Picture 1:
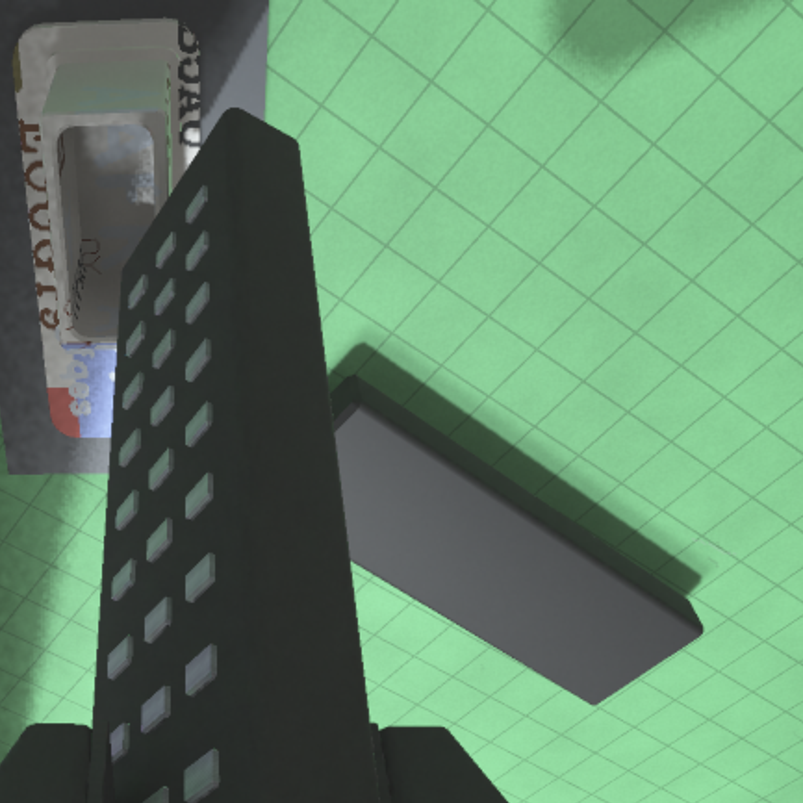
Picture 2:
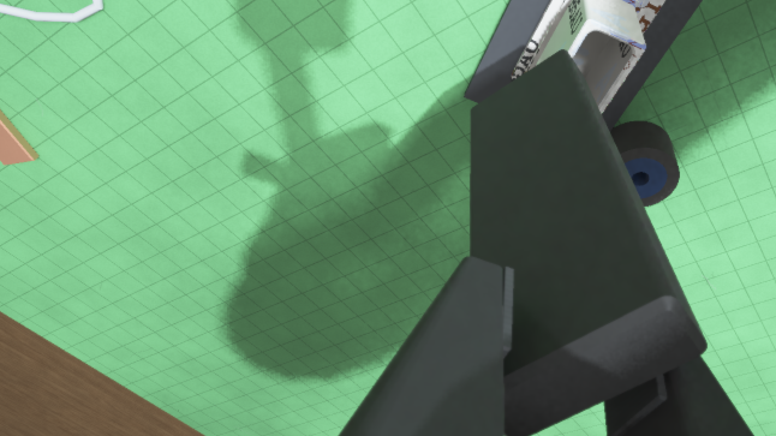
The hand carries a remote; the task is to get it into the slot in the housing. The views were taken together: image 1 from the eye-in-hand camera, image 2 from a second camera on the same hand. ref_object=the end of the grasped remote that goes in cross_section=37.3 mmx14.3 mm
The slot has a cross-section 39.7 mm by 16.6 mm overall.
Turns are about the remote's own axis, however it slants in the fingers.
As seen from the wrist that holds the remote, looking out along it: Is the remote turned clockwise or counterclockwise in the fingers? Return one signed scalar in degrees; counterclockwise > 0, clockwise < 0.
-31
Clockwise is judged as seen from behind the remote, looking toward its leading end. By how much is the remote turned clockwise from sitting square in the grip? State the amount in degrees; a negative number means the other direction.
31
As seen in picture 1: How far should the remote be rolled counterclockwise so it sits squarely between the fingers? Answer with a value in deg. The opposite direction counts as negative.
31
